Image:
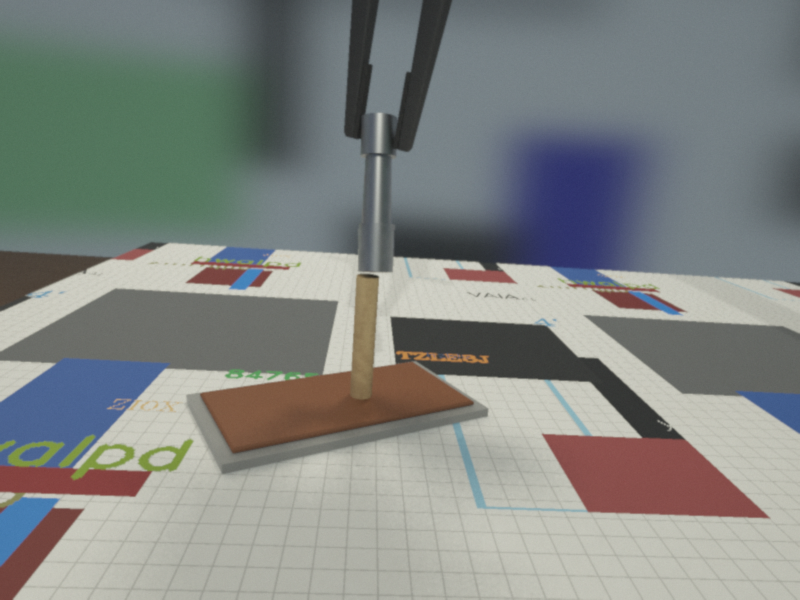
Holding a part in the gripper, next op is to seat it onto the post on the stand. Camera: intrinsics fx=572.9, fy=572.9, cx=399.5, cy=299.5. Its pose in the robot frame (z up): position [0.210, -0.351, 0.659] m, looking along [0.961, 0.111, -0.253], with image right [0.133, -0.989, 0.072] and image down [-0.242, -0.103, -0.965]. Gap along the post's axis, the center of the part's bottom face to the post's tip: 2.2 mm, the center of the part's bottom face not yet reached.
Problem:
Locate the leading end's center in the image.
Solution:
(375, 272)
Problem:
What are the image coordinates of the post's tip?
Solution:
(367, 275)
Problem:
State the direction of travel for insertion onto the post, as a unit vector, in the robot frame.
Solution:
[0.00, 0.00, -1.00]
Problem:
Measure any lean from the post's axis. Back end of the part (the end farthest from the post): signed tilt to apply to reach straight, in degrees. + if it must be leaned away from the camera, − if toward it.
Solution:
-11°
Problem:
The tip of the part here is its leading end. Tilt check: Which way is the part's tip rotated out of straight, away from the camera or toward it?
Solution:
The tip is rotated 11° toward the camera.
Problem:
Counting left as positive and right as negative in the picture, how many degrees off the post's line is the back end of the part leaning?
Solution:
2°
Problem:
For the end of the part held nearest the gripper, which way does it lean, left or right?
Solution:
left
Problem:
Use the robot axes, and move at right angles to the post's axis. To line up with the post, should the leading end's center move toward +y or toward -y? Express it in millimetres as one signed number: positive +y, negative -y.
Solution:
3
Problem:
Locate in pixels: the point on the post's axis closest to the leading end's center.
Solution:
(368, 271)
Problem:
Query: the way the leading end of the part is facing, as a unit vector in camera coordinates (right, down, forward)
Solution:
[-0.03, 1.00, 0.06]
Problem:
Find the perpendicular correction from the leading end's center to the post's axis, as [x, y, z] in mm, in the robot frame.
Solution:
[0.5, 3.4, 0.0]
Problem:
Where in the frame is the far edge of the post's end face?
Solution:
(368, 273)
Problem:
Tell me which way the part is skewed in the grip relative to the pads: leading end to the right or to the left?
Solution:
Right
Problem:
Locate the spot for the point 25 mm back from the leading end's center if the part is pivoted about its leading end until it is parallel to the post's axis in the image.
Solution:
(378, 215)
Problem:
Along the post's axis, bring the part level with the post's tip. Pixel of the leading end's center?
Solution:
(375, 276)
